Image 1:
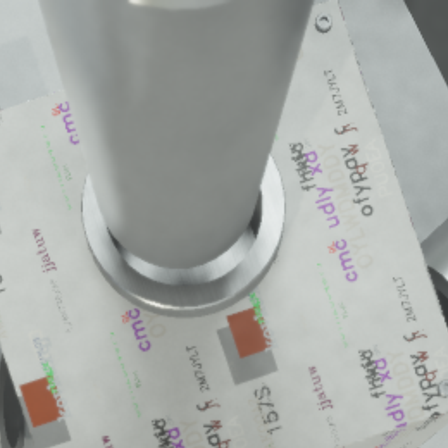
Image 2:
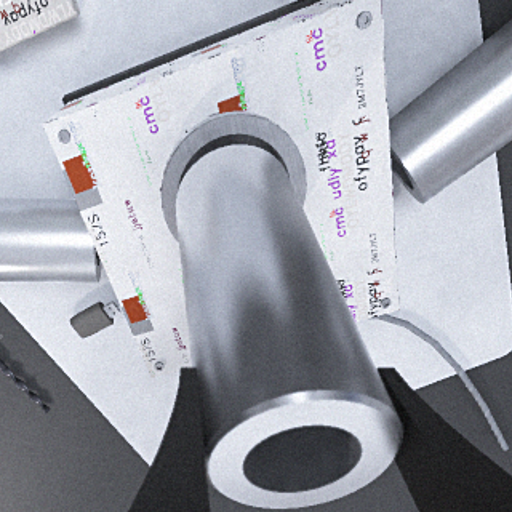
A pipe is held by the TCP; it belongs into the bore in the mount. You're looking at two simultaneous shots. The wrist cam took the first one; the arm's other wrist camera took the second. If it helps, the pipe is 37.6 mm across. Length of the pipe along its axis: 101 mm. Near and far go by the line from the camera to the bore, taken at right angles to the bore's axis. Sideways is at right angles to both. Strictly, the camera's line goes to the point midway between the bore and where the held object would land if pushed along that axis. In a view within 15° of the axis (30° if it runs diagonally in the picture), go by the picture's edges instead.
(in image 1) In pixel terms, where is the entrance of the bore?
[183, 206]

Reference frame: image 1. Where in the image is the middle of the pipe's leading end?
[176, 181]

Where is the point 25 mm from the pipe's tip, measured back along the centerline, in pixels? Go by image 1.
[176, 132]

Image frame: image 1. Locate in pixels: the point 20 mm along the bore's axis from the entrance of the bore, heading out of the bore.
[180, 155]

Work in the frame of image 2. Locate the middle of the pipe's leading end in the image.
[233, 204]

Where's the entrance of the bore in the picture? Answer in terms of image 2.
[233, 196]

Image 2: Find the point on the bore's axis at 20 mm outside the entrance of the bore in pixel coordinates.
[240, 214]

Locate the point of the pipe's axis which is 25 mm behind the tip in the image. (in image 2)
[244, 246]

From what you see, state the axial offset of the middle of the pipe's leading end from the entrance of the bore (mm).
10.1

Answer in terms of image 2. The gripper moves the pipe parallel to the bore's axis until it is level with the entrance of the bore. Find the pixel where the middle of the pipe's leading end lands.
[229, 196]

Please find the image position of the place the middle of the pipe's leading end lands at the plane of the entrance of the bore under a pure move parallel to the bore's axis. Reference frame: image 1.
[178, 205]

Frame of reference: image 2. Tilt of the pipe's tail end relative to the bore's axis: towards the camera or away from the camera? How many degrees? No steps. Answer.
11° away

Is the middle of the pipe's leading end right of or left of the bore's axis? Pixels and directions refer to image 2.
Left

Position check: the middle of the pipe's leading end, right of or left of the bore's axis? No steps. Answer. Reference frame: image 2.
Left

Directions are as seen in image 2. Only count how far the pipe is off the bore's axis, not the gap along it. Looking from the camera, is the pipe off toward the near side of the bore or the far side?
Near side

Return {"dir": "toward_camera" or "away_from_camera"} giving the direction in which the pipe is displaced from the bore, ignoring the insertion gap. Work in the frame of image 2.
{"dir": "toward_camera"}

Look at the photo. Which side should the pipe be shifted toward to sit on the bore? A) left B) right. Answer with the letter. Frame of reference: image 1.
B

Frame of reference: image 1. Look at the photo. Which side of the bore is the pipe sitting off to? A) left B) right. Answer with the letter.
A
